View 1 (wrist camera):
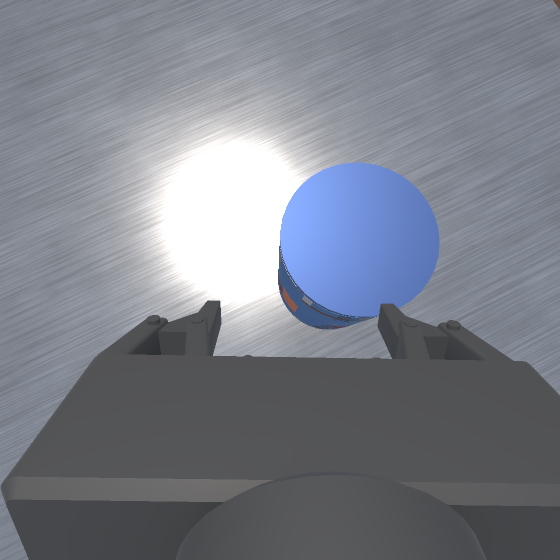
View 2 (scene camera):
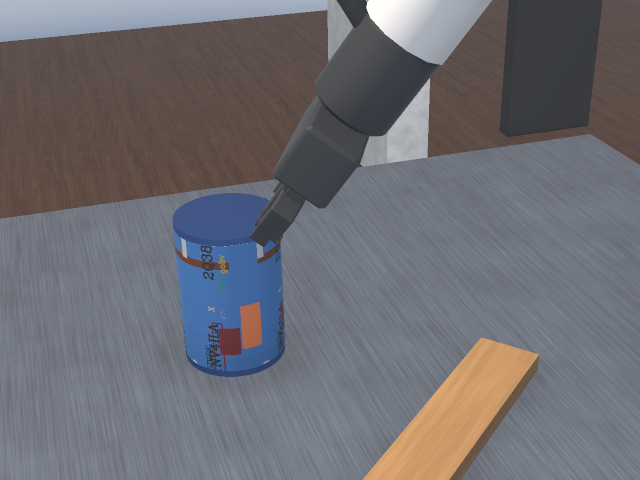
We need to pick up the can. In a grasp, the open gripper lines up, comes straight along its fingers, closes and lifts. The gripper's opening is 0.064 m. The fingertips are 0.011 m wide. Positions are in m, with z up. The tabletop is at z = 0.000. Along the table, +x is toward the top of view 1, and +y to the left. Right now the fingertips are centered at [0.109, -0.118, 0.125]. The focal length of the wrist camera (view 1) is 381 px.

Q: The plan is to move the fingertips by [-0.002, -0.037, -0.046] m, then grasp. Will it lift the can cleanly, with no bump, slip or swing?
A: No.

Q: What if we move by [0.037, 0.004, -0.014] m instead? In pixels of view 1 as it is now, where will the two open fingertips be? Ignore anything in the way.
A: [218, 235] and [358, 238]

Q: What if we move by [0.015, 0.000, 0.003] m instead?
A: [220, 274] and [379, 277]
